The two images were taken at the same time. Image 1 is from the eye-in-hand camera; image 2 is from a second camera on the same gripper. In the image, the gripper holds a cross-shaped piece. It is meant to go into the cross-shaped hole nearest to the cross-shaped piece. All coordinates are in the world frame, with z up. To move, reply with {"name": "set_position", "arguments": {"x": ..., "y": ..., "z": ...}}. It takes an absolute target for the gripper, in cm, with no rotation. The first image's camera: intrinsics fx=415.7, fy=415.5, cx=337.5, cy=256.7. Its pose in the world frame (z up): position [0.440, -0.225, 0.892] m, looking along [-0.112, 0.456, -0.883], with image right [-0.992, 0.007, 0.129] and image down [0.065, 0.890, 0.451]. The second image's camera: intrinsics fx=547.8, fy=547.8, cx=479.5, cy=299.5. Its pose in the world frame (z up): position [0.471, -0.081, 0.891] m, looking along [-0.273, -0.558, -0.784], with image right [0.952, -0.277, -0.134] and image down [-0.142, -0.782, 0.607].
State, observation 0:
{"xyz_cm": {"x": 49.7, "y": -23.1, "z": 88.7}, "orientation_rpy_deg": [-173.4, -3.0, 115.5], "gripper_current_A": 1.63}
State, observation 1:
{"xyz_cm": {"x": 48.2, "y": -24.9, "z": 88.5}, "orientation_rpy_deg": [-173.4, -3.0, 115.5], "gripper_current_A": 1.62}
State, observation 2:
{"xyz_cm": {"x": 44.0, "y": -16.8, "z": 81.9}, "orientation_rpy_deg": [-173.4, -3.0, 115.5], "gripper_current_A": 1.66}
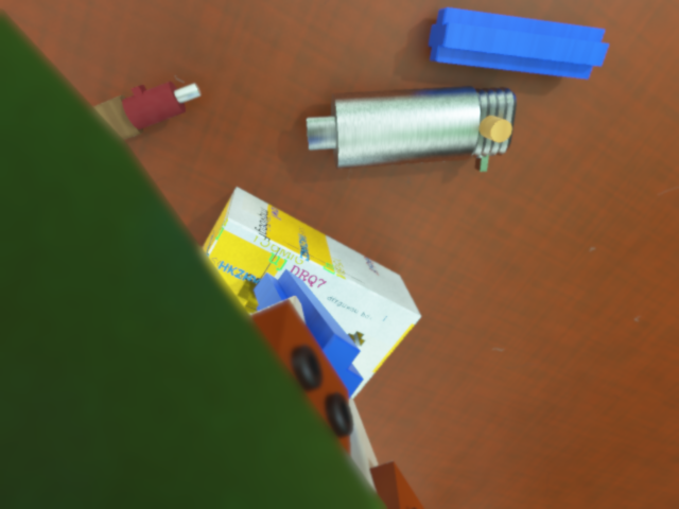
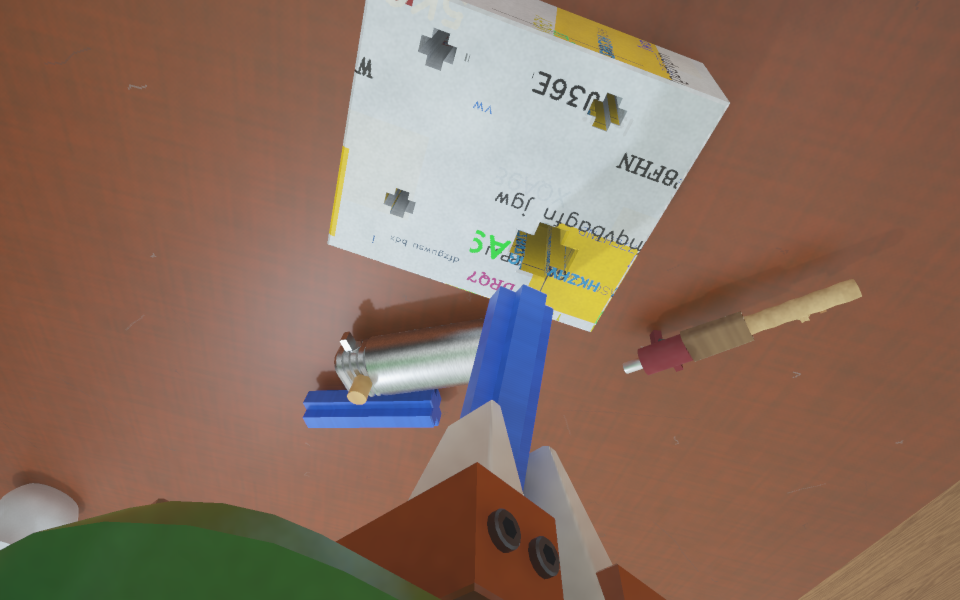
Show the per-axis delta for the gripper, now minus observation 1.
{"x": -4.2, "y": 8.1, "z": -6.6}
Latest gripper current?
1.66 A
